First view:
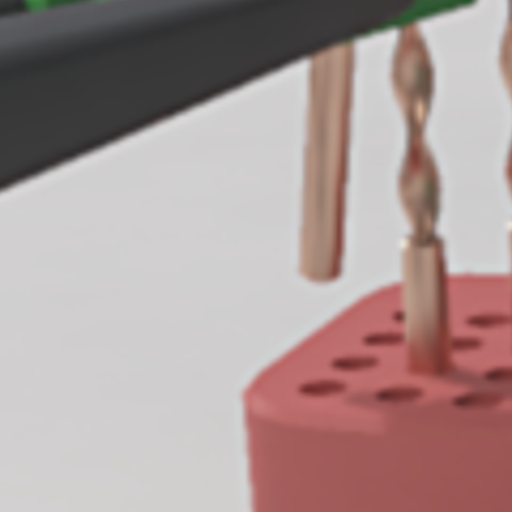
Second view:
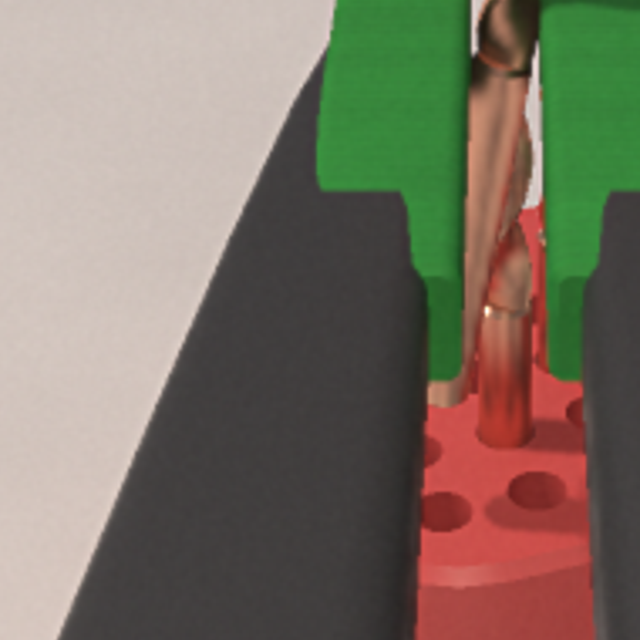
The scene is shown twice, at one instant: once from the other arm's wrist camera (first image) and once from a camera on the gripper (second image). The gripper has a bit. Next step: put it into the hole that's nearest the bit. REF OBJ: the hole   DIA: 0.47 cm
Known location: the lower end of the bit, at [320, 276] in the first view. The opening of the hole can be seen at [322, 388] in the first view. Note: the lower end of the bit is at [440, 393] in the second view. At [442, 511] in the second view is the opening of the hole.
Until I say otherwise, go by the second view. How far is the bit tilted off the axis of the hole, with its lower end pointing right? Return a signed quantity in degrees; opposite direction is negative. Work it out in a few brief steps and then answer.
Lower end at [440, 393]
30 mm back along its center line: [506, 42]
If it were straight, that would be at [433, 36]
The difference has a component of 72.2 px right
At about 14.7 px/mm, that's 72.2 / 14.7 = 4.9 mm
Its tail end leans asin(4.9 / 30) = 9° that way, so its lower end points left
=> -9
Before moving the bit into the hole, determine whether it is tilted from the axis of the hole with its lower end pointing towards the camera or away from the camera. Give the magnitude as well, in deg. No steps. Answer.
away, 1 deg
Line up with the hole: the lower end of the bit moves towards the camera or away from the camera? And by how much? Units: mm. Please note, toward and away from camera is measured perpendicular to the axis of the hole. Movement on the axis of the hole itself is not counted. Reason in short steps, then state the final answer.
The second view: lower end at [440, 393], hole at [442, 511]
The first view: lower end at [320, 276], hole at [322, 388]
Let g be the gap along the axis, d the offset away from the second view's camera, and s the offset to the right in the second view
s ≈ 0.0 mm
In the second view it looks 8.6 mm out along the axis: 0.77 g + 0.64 d = 8.6
In the first view it looks 0.5 mm across the axis (right is positive): 0.66 d + 0.75 s = 0.5
Solving: g = 10.5 mm, d = 0.8 mm
=> towards, 0.8 mm
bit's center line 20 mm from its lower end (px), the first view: [331, 72]
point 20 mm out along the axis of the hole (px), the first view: [308, 180]
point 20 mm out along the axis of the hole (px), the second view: [438, 295]
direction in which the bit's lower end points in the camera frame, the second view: [-0.16, 0.87, 0.47]
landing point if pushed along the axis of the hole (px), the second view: [442, 505]
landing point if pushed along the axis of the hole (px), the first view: [328, 385]
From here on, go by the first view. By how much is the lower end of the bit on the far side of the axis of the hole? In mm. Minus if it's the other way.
0.6
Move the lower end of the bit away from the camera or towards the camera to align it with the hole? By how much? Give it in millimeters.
towards, 0.6 mm
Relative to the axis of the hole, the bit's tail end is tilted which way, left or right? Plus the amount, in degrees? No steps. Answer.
right, 7 deg
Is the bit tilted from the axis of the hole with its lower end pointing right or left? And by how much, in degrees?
left, 7 deg
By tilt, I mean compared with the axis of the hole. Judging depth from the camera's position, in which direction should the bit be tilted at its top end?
Away from the camera's position
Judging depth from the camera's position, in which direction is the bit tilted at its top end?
Toward the camera's position
